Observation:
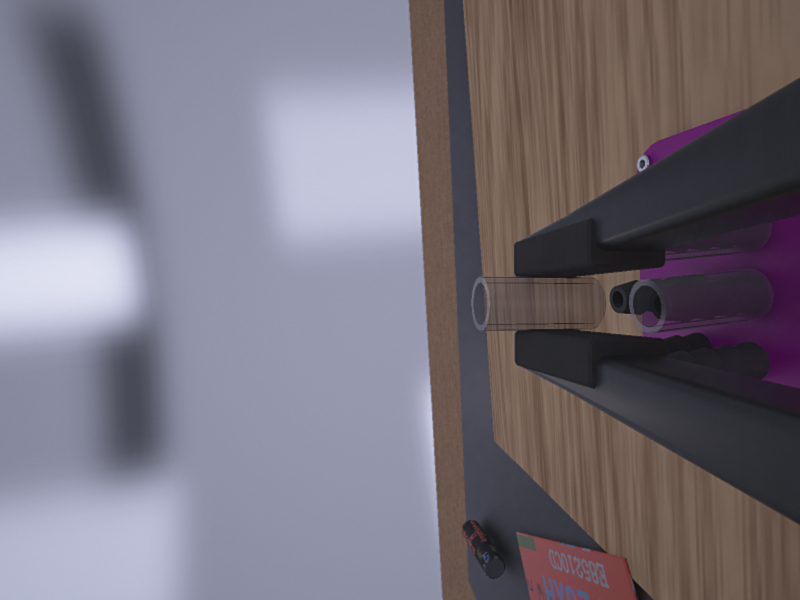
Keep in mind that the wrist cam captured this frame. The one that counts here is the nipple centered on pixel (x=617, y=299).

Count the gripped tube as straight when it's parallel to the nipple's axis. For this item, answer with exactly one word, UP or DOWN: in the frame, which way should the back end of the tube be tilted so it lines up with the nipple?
DOWN
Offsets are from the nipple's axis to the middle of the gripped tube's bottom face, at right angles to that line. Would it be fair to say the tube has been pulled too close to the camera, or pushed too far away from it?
pulled
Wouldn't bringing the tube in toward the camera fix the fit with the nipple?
No
